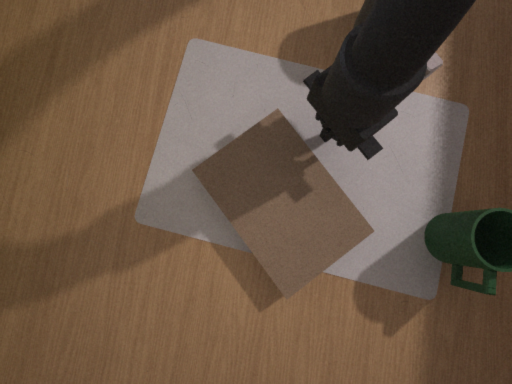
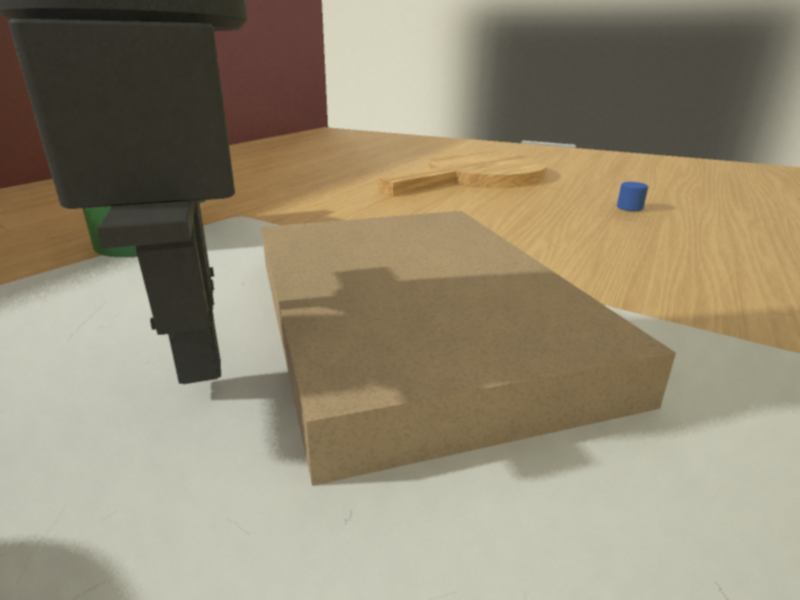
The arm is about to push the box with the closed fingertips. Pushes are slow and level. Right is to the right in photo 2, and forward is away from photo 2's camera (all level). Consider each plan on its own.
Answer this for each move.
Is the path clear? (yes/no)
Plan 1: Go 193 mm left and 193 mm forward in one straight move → no
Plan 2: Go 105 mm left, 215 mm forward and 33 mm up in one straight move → no
